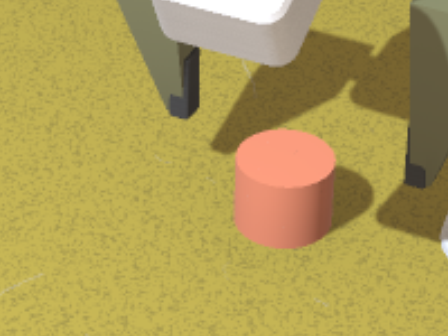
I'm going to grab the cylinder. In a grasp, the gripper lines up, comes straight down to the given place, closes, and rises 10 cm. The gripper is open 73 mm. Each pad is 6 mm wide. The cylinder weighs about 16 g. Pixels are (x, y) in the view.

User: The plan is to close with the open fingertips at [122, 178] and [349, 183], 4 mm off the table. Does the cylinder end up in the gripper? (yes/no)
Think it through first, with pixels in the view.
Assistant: Way in: clear.
The fingers overlap it by 20 mm from their tips.
They only catch its edge, so the first finger pushes it aside.
Answer: no
